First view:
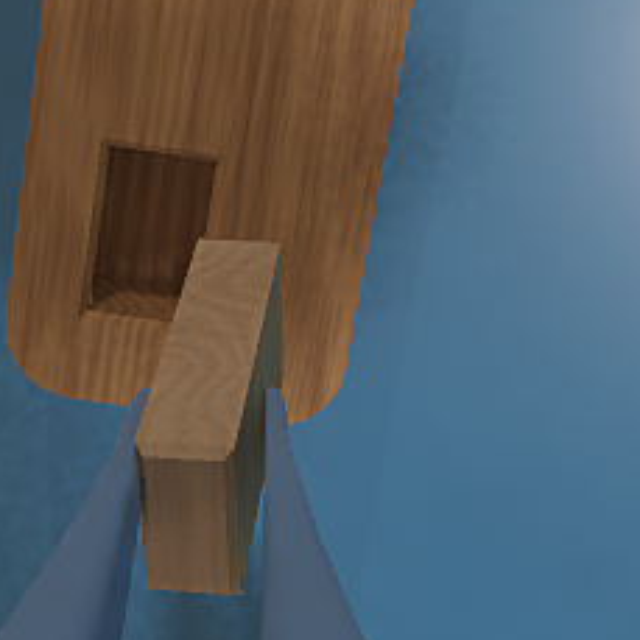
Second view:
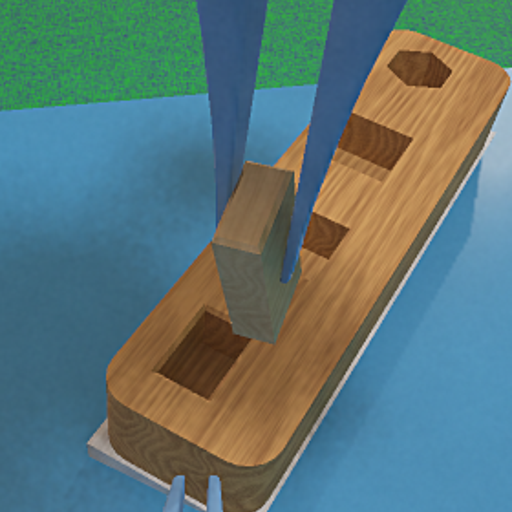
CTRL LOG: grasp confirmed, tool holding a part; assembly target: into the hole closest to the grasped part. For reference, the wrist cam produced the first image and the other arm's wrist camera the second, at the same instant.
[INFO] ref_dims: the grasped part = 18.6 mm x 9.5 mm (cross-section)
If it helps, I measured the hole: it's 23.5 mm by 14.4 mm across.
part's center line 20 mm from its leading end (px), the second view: (260, 257)

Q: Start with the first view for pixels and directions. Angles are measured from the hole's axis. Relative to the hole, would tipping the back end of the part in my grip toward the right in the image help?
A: Yes

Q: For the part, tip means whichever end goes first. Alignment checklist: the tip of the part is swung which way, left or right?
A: right
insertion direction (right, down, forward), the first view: [0.01, -0.26, 0.97]
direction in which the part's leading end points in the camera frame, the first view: [0.14, -0.49, 0.86]

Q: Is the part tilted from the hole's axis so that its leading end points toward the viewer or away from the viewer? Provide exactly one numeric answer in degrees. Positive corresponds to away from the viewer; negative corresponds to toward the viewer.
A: -16

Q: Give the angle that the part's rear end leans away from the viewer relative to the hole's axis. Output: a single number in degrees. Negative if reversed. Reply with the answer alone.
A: 16
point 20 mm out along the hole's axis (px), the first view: (138, 286)
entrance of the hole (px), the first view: (150, 239)
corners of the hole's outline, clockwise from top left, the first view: (109, 146), (216, 163), (191, 328), (87, 312)
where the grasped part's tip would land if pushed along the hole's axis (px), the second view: (254, 370)
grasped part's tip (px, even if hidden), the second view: (268, 304)
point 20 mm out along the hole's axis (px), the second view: (213, 298)
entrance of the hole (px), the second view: (207, 350)

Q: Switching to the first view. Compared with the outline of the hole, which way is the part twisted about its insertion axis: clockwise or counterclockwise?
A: It's twisted counterclockwise.

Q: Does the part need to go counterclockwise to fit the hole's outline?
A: No
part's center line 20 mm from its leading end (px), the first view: (217, 408)
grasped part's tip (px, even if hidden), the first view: (243, 304)
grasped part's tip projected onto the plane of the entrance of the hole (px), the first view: (246, 243)
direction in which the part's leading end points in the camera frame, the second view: [0.13, 0.41, 0.90]
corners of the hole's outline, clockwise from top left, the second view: (206, 307), (254, 332), (208, 397), (157, 370)

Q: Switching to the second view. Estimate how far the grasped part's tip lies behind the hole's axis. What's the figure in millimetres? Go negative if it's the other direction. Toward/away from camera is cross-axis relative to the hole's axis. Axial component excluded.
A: -3
